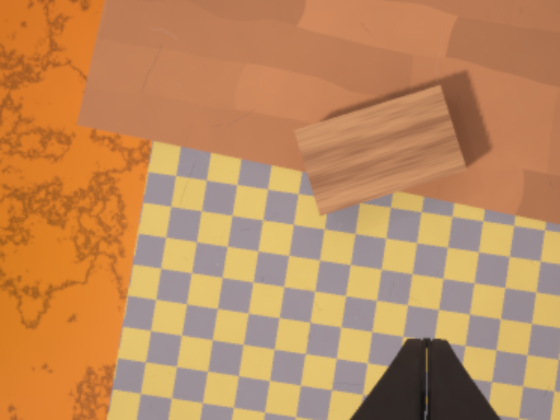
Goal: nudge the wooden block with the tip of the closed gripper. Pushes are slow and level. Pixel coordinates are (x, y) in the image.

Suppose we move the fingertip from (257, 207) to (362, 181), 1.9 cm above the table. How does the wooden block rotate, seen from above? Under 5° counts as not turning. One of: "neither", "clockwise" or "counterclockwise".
counterclockwise
